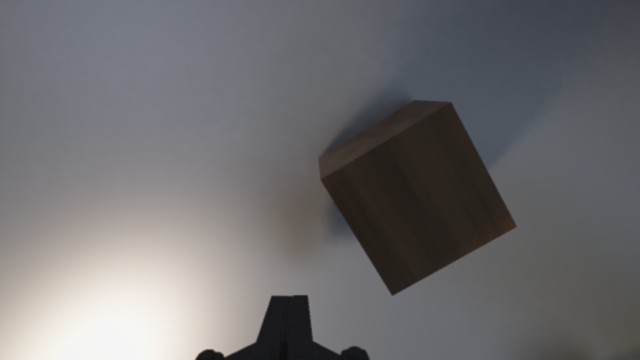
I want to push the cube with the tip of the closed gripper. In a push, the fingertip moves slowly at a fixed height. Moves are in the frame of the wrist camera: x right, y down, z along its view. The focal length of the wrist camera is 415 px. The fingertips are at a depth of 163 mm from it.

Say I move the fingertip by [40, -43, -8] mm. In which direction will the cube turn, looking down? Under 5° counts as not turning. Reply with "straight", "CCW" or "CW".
straight
